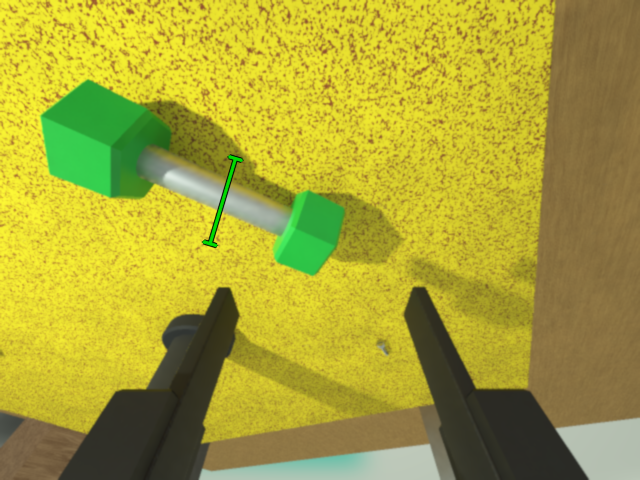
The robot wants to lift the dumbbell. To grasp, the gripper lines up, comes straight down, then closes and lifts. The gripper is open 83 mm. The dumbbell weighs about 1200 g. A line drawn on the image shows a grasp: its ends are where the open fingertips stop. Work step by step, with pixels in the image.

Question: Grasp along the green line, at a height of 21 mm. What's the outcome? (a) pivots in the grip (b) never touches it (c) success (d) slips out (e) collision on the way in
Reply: Open fingertips: [210, 243] and [235, 158]
Way in: clear.
The fingers overlap it by 20 mm from their tips.
Width at the pads: 23 mm
Once gripped, the pads press on it head-on.
Weight: about 1200 g
Center of mass: [222, 194], 1 mm horizontally from the middle of where it's gripped
The pads can hold that.
Answer: c
